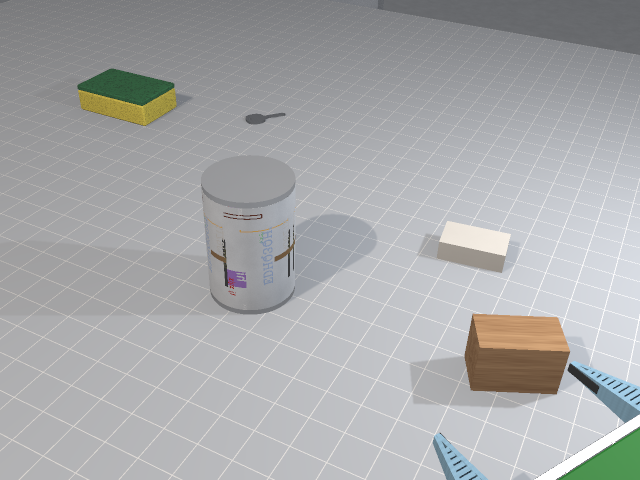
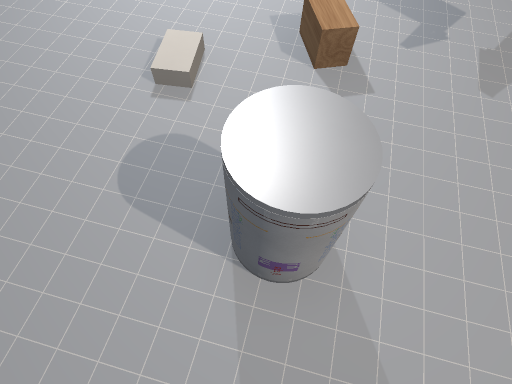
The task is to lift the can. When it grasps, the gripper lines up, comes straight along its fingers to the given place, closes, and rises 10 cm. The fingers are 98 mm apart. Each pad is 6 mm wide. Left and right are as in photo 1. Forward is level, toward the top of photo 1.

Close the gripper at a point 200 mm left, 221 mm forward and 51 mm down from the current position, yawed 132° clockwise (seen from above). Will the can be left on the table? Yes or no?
Yes
